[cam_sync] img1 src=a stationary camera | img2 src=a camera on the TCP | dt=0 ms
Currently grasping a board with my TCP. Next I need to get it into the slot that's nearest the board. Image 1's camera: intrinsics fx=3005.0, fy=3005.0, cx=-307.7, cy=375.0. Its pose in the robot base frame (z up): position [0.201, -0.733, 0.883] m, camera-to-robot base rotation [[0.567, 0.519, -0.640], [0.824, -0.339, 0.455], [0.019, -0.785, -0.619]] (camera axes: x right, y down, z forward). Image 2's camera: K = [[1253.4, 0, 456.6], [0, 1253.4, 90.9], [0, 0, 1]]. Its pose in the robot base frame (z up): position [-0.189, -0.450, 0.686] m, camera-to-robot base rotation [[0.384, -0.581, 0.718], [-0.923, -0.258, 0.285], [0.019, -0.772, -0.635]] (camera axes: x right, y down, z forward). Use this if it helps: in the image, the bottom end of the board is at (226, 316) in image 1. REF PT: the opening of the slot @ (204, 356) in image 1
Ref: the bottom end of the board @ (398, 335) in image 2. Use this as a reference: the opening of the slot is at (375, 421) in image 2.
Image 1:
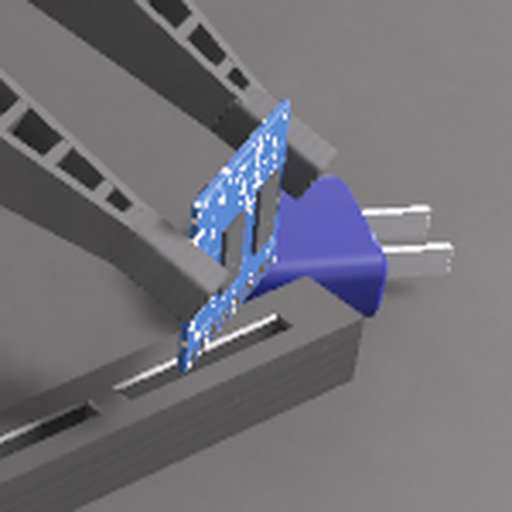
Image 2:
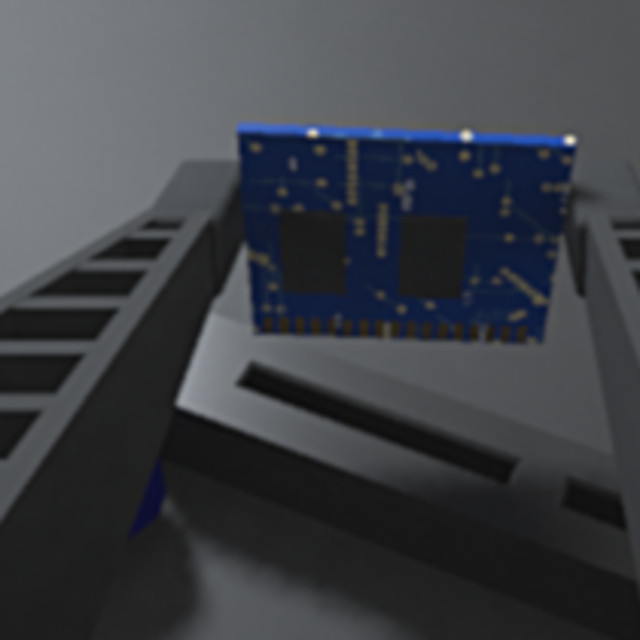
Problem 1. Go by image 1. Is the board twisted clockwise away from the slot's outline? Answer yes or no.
No
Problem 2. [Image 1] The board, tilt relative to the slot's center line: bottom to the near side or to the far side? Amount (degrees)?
1° to the far side
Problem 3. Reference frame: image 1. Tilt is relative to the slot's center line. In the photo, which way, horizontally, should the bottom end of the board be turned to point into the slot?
Left
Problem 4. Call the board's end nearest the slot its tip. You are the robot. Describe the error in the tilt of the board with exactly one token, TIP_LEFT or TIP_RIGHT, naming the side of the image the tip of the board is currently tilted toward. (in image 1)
TIP_RIGHT
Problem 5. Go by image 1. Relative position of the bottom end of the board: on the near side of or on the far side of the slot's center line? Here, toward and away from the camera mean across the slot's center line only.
Near side
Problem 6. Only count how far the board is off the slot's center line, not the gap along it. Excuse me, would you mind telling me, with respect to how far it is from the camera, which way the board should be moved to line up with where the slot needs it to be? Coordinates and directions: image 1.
Farther from the camera
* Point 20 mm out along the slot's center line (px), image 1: (218, 268)
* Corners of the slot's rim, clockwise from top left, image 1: (117, 387), (276, 316), (289, 326), (130, 397)
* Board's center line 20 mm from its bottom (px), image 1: (234, 226)
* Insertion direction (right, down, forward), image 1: [-0.02, 0.79, 0.62]
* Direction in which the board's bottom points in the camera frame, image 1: [0.04, 0.78, 0.63]
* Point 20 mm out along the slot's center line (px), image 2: (371, 322)
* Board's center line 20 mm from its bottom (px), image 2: (403, 231)
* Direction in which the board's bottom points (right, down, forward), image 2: [-0.06, 0.74, 0.67]
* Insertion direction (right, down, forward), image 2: [-0.02, 0.77, 0.64]
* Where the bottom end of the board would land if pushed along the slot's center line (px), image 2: (399, 397)
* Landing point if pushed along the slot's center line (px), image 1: (217, 372)
